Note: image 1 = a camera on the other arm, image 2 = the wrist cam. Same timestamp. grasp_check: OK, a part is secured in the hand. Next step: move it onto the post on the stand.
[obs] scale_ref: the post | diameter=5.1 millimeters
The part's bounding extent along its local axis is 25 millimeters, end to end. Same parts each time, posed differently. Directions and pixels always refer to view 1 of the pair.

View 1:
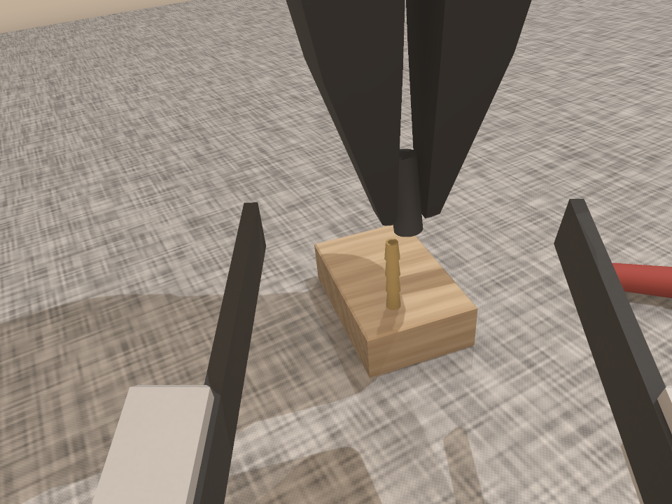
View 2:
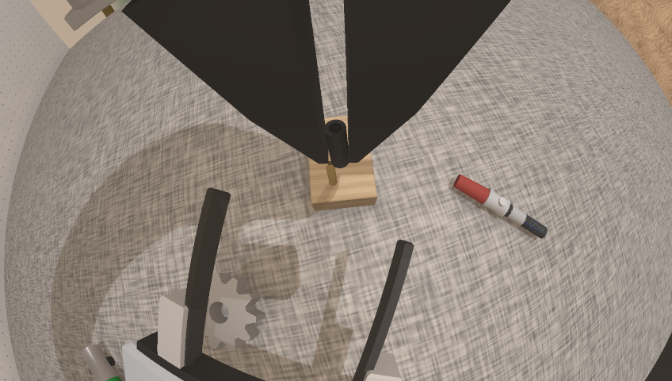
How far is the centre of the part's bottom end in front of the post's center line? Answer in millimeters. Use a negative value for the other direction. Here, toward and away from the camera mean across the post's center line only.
-1.4
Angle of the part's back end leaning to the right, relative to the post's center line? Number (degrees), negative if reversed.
-5
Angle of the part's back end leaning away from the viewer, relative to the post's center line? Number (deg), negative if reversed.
+5
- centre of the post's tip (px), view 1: (391, 242)
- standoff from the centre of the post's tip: 3.3 mm

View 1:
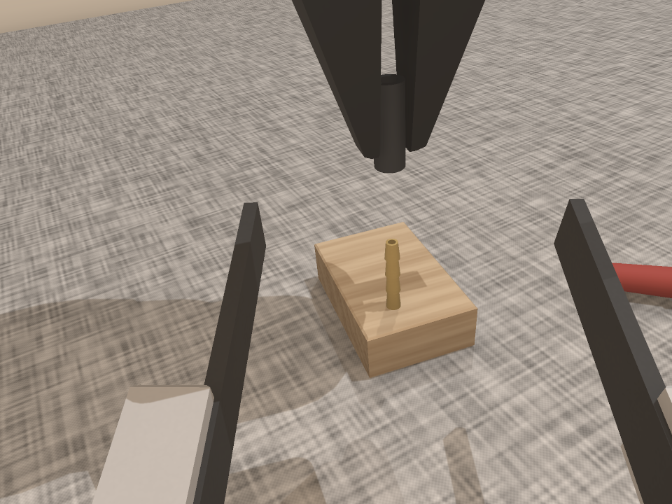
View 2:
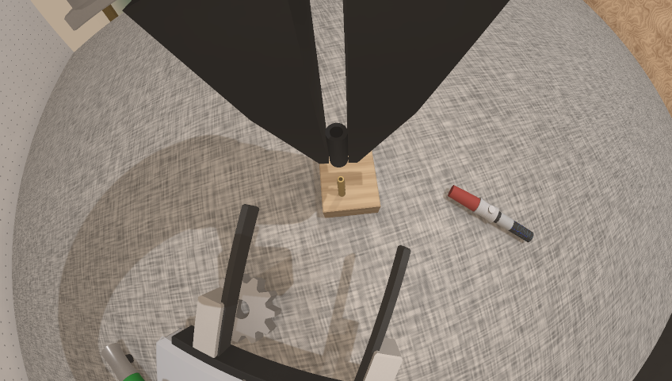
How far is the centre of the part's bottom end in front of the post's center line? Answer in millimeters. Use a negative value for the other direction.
0.0
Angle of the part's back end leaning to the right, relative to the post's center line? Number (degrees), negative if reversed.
0
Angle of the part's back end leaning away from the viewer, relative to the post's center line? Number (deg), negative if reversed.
0
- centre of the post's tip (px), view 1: (391, 242)
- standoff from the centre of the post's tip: 26.5 mm

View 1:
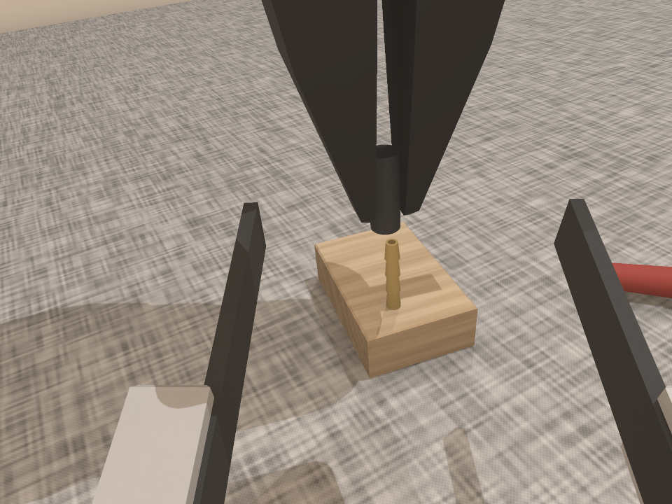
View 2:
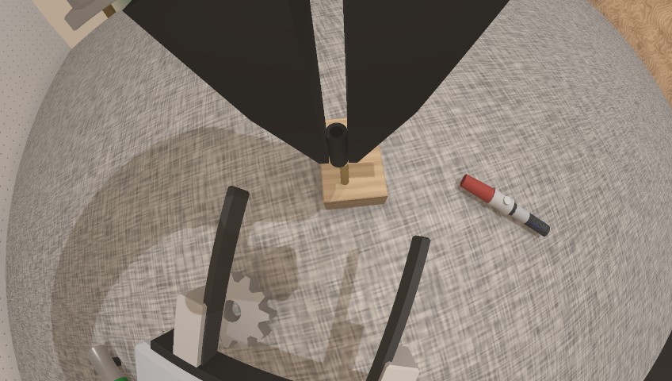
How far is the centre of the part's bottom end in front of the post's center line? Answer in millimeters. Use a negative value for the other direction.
+2.1
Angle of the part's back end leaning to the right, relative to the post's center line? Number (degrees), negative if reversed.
0
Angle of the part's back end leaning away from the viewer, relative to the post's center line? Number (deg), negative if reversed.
0
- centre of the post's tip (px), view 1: (391, 242)
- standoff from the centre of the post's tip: 7.0 mm

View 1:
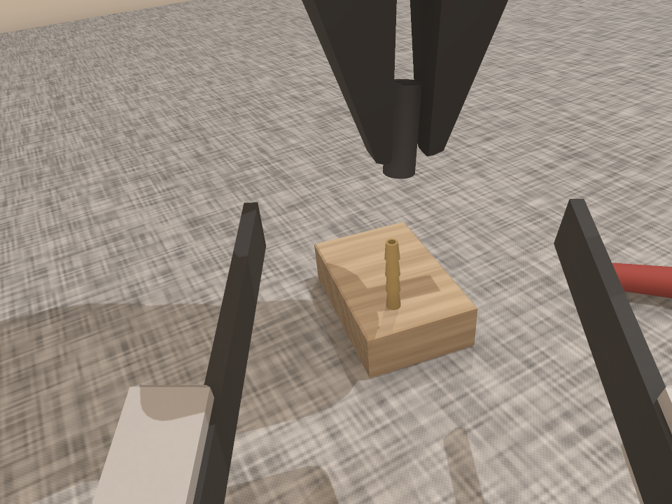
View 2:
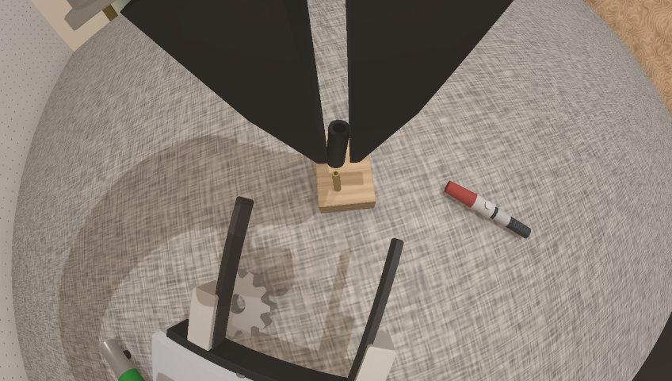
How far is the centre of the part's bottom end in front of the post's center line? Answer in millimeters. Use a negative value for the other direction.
+3.6
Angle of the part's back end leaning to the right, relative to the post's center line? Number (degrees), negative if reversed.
+4
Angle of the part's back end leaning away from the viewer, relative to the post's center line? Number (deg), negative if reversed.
+8
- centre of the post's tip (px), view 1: (391, 242)
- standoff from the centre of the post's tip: 26.0 mm

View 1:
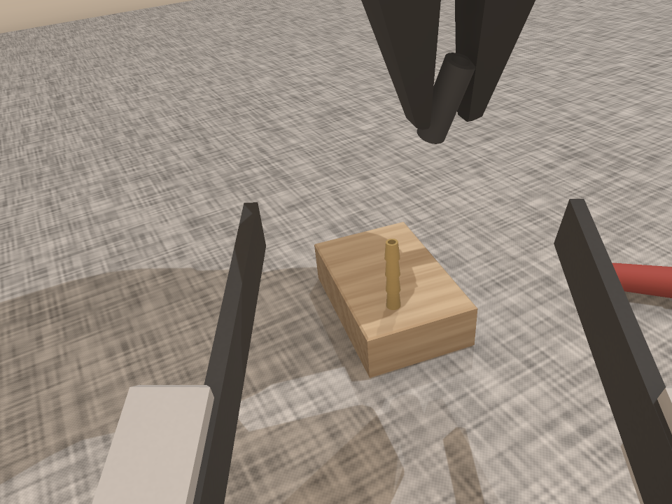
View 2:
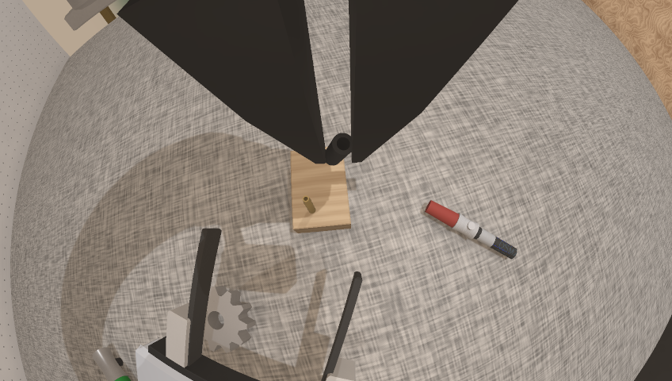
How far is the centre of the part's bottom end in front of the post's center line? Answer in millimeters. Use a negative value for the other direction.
-18.0
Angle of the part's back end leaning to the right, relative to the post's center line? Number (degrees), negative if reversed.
+18
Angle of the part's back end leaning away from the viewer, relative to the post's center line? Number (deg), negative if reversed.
-9
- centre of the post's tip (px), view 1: (391, 242)
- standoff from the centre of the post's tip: 27.9 mm

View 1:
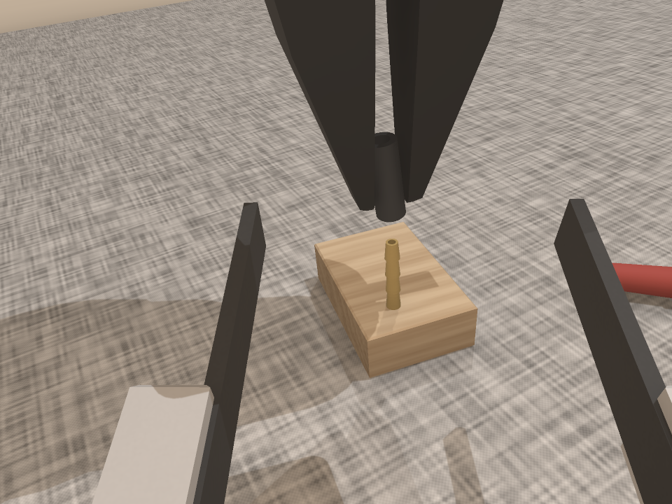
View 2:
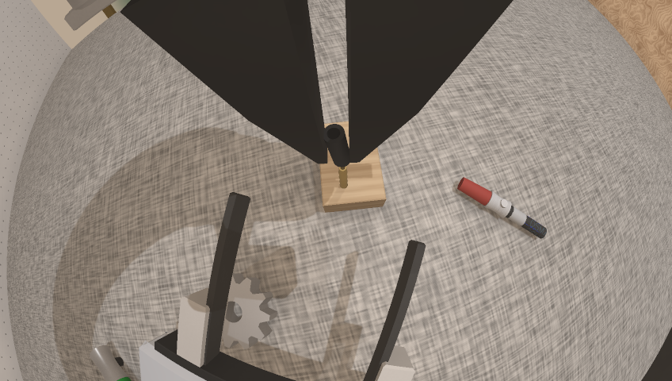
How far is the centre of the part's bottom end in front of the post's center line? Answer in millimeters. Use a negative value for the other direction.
0.0
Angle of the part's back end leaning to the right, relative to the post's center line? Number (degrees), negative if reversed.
-5
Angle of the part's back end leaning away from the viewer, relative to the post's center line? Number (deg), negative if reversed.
-3
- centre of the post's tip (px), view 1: (391, 242)
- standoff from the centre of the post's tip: 10.4 mm
